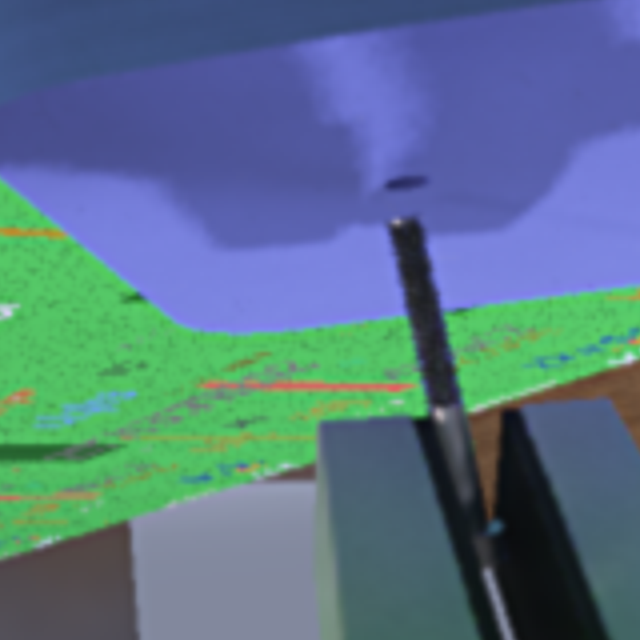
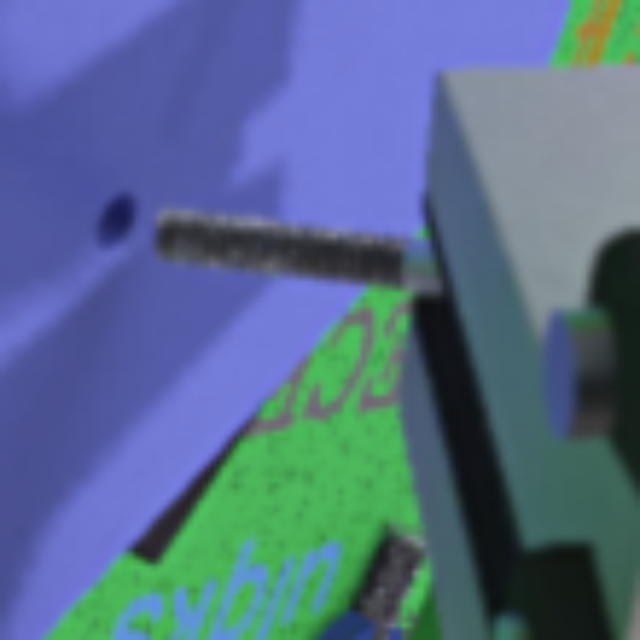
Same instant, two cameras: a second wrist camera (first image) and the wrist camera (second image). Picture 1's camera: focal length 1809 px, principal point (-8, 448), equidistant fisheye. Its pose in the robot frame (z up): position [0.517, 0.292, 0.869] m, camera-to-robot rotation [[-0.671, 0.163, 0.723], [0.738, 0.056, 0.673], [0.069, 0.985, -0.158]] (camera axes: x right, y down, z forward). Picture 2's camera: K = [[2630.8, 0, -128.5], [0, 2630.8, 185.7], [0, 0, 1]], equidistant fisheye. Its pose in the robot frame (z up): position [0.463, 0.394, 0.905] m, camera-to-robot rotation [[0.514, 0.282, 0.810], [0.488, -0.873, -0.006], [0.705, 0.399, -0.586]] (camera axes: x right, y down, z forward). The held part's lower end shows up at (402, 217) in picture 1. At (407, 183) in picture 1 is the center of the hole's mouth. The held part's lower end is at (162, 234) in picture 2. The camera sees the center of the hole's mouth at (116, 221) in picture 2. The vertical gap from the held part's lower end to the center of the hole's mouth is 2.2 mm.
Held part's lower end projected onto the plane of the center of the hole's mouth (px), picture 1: (398, 188)
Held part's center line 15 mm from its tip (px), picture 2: (428, 267)
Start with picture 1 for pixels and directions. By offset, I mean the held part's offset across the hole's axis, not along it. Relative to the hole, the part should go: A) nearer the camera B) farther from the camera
A
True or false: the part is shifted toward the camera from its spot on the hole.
False
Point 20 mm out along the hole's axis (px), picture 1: (439, 459)
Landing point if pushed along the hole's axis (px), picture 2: (131, 217)
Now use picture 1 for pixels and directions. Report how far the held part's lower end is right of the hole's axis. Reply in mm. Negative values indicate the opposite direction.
-0.6
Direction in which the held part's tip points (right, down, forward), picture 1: [-0.25, -0.96, -0.14]
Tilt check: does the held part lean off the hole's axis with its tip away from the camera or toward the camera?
Toward
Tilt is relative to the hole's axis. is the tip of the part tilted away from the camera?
no
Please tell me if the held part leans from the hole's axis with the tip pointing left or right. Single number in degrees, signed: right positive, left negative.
-6.1
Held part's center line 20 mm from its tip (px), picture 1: (462, 483)
